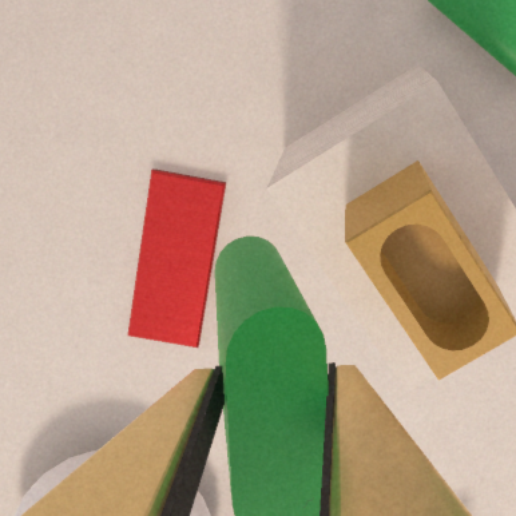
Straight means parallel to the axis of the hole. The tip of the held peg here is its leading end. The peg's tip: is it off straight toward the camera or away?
Away, by 8.7°.
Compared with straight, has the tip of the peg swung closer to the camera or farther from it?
farther
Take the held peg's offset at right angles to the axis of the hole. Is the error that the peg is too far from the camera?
No
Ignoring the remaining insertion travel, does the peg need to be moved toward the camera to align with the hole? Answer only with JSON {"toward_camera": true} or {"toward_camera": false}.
{"toward_camera": false}
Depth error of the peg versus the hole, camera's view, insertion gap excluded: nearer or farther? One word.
nearer
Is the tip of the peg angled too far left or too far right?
Too far left
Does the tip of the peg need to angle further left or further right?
Further right
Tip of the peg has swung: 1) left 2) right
1
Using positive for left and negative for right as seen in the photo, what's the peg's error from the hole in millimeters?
+32 mm
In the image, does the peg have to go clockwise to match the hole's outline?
No.
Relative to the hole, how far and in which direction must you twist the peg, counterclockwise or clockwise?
Twist it 31.4° counterclockwise.
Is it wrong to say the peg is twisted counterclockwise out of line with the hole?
Yes
